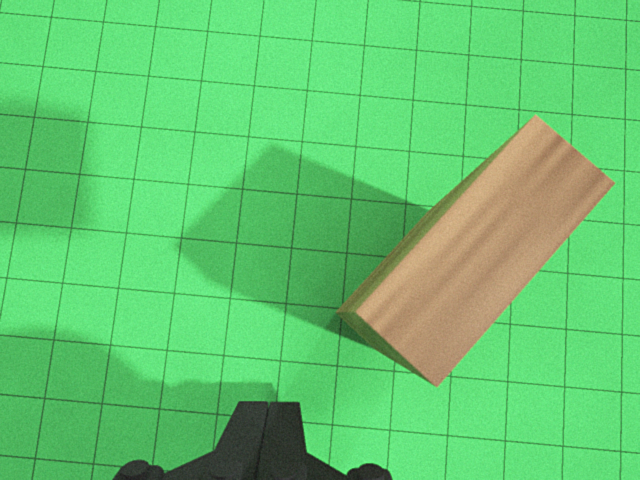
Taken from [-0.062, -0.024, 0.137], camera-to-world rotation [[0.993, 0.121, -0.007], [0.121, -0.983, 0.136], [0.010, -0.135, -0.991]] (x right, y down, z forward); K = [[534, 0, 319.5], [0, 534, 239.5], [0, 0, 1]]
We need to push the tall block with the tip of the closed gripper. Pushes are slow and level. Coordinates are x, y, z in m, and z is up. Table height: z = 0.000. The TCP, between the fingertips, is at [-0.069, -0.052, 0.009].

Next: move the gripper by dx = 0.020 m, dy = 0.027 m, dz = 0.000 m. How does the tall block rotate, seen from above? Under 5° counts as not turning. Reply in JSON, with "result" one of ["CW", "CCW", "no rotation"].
{"result": "no rotation"}
